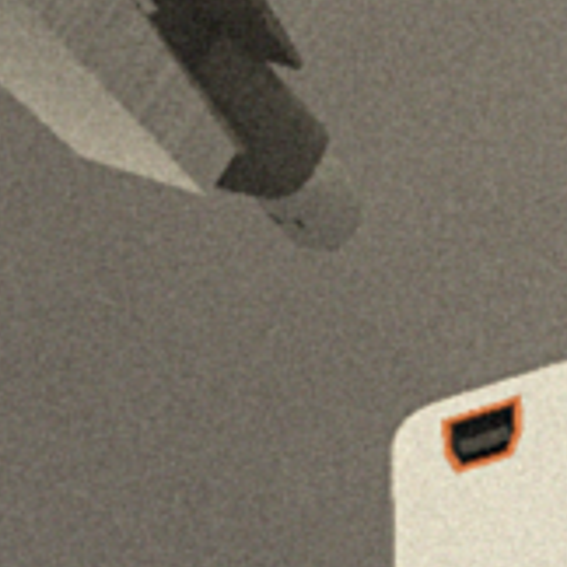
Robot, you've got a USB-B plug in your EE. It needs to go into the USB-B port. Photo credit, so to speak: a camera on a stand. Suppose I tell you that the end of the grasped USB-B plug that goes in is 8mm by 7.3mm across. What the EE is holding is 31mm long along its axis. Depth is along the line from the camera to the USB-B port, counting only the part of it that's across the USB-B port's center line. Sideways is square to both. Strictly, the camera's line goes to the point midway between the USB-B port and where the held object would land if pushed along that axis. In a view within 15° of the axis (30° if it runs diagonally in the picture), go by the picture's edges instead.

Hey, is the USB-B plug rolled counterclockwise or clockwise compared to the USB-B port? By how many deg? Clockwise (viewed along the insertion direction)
clockwise, 38.0°

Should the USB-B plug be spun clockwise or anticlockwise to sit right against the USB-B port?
anticlockwise
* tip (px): (334, 224)
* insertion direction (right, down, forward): [0.27, 0.67, 0.69]

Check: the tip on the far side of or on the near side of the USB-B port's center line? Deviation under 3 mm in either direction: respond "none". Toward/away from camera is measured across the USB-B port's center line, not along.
near side

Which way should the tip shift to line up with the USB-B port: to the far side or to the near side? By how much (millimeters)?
far side, 3.7 mm
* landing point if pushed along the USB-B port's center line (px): (484, 460)
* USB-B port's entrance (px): (482, 436)
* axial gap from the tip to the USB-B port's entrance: 42.7 mm
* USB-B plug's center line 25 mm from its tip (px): (200, 84)
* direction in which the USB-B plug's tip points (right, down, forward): [0.39, 0.58, 0.72]
